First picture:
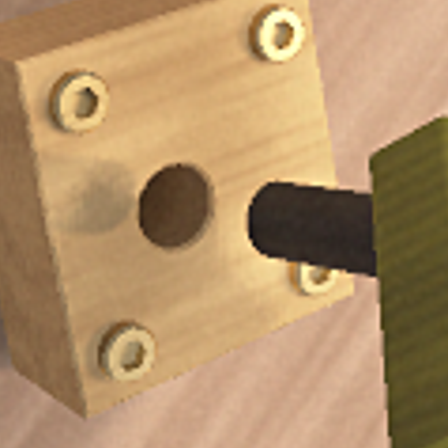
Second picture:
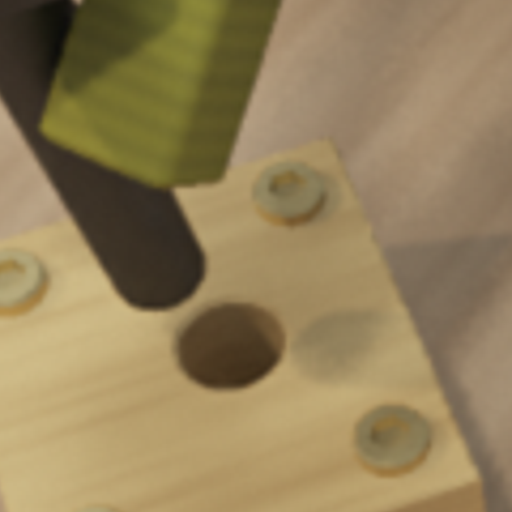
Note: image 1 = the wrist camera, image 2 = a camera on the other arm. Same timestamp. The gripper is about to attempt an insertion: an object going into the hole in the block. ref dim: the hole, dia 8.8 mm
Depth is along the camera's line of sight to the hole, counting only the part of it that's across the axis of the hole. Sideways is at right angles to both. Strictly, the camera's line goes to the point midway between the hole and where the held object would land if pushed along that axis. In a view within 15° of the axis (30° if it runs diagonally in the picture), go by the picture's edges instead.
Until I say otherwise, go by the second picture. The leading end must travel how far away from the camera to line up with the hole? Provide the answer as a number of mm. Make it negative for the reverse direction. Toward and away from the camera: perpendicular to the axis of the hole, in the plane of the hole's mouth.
+0.6
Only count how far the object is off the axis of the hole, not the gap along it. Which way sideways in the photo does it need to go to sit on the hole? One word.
right
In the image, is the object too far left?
Yes
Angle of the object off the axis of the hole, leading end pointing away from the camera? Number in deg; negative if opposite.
+6
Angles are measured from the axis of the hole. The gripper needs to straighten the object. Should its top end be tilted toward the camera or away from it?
away
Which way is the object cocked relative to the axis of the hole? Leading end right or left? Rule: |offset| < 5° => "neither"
right
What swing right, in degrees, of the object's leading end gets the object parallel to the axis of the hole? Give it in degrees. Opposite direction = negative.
-6
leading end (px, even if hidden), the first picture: (272, 218)
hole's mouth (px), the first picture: (176, 207)
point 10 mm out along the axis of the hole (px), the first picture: (228, 229)
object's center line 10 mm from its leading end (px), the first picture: (340, 229)
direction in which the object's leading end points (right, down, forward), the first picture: [-0.63, 0.04, 0.78]
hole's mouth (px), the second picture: (231, 342)
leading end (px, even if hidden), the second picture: (161, 272)
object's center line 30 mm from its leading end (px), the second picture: (43, 61)
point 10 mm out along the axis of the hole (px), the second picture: (211, 272)
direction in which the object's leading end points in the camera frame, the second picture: [0.04, 0.46, 0.89]
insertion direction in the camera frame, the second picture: [-0.03, 0.57, 0.82]
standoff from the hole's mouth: 12.5 mm
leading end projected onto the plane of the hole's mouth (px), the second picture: (188, 361)
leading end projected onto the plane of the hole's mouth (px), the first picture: (205, 191)
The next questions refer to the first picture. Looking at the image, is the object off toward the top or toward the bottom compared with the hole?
It's off toward the top of the image.
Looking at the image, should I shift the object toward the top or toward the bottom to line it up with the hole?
Shift it toward the bottom of the image.
